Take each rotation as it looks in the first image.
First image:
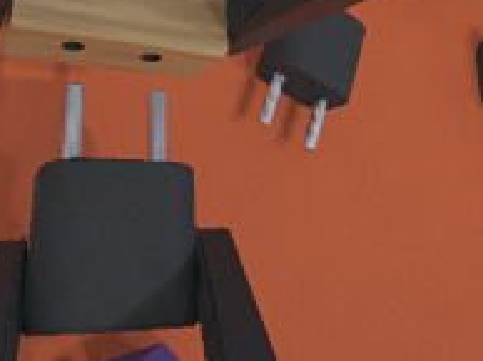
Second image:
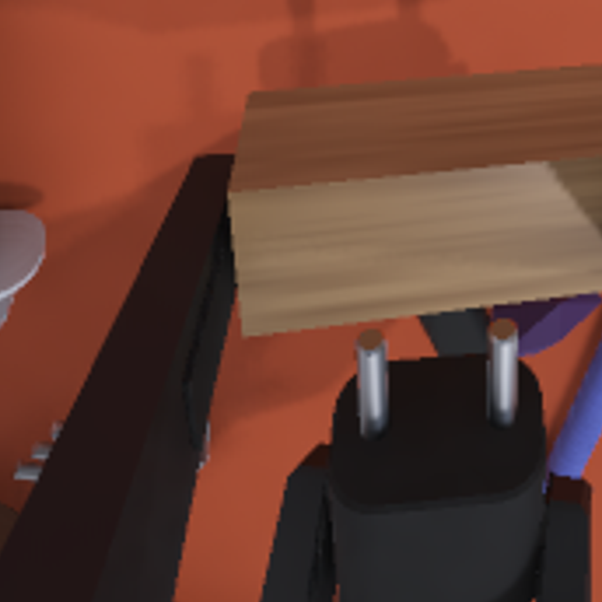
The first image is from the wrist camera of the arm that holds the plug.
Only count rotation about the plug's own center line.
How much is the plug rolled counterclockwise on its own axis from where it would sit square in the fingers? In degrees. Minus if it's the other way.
-13.5
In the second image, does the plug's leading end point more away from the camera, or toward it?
Toward
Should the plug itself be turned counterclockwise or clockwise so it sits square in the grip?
Counterclockwise
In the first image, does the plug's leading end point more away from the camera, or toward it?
Away
